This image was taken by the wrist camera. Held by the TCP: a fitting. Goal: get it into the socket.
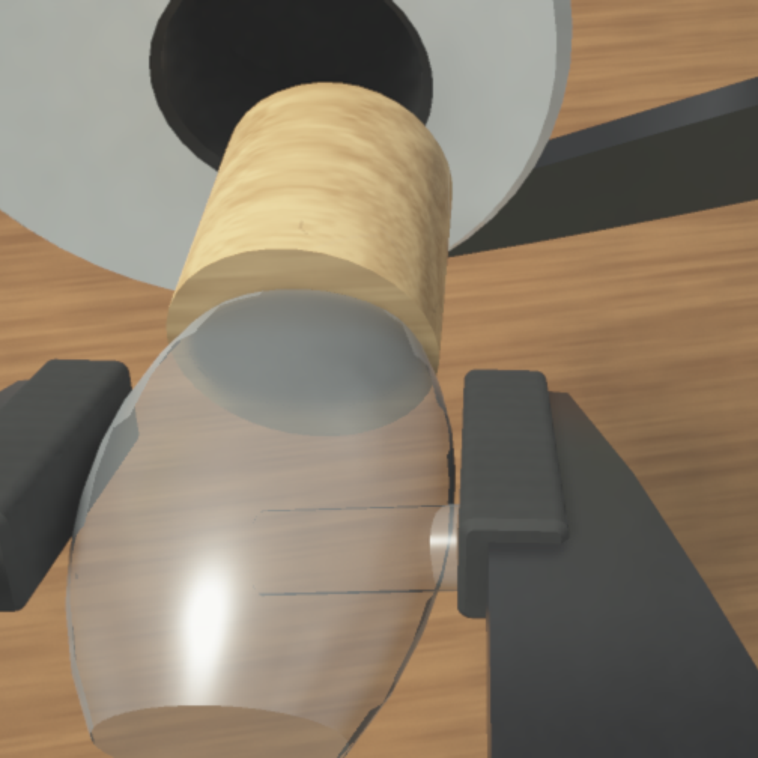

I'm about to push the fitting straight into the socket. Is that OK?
No. Tilt the fitting's back end 7 deg right and 2 deg to the far side, pivoting on its tip. Shift the fitting 5 mm left and 5 mm to the near side. Then guide it straight in.
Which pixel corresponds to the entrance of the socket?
(295, 89)
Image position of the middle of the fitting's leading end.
(342, 178)
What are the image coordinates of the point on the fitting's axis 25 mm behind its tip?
(302, 362)
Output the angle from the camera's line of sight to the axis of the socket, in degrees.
35 deg
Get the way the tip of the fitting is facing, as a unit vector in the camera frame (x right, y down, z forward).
[0.01, -0.74, 0.67]
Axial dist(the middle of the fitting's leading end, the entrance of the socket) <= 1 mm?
no
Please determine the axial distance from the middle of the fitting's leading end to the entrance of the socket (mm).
7 mm
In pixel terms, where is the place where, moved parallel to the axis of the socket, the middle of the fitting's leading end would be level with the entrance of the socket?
(342, 136)
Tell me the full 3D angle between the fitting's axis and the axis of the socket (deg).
7 deg
